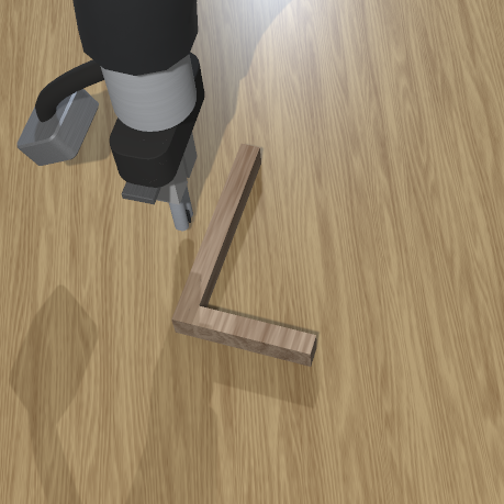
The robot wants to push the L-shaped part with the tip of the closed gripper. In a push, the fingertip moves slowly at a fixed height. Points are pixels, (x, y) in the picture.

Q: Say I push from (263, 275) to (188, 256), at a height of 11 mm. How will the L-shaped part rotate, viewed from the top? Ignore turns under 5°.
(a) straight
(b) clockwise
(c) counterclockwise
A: a
